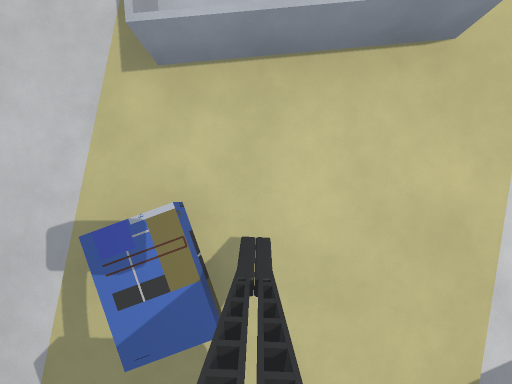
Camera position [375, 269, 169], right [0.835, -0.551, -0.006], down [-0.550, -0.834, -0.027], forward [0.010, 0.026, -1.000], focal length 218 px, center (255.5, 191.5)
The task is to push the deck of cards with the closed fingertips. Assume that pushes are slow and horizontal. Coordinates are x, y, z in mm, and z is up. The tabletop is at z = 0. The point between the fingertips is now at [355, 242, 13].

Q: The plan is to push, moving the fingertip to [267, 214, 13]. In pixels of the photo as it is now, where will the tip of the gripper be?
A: [172, 346]

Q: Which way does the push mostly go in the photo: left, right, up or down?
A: down

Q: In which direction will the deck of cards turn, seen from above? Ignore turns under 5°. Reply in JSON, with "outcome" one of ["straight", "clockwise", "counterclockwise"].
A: {"outcome": "clockwise"}
